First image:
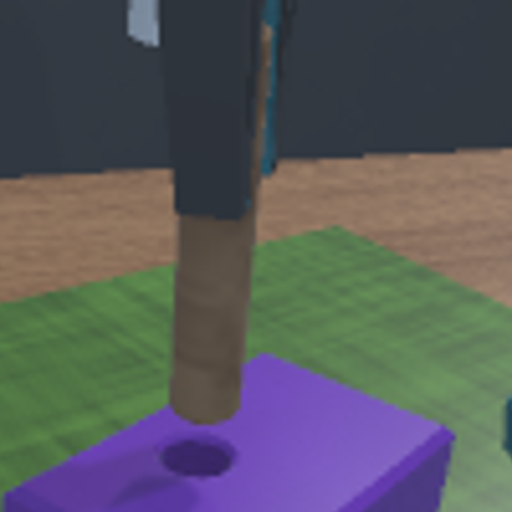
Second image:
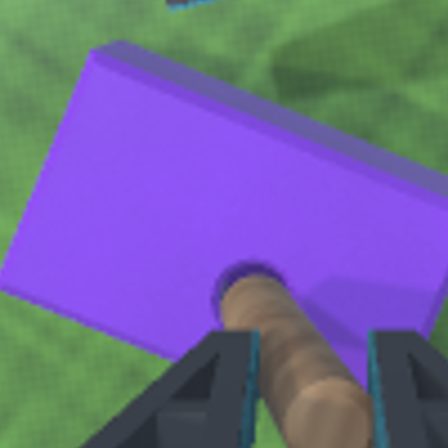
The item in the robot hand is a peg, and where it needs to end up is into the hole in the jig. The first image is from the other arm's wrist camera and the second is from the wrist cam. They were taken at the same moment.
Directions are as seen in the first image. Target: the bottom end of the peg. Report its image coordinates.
(204, 409)
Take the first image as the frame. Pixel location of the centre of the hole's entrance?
(195, 453)
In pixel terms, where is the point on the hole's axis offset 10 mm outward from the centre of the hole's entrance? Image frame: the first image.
(202, 395)
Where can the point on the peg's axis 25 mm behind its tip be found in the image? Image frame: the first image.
(214, 264)
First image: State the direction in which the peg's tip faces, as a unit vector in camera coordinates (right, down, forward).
[-0.05, 0.87, 0.50]
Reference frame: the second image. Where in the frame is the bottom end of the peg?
(255, 308)
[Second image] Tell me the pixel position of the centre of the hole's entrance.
(254, 300)
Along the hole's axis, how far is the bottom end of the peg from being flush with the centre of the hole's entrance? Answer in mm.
8 mm
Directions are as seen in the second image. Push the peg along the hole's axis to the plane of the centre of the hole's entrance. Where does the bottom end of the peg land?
(257, 296)
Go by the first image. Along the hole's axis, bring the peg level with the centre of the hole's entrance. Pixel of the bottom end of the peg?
(199, 456)
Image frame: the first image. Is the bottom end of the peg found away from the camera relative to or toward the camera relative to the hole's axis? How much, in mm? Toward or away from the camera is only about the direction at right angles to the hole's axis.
Toward, 1 mm
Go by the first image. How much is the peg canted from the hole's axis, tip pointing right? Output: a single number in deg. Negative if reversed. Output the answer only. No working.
2
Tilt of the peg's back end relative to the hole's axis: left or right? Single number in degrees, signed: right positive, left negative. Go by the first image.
-2
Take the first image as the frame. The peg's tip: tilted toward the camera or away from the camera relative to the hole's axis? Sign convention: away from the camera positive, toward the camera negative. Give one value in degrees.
10
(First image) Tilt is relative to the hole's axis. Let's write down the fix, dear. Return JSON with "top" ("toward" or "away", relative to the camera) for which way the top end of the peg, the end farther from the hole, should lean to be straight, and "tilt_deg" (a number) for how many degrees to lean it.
{"top": "away", "tilt_deg": 10}
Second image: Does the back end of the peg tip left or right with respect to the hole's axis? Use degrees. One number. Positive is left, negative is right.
-10
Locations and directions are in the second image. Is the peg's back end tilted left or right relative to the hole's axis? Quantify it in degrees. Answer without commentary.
Right, 10°
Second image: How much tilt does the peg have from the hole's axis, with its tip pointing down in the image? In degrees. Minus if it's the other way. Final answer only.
0
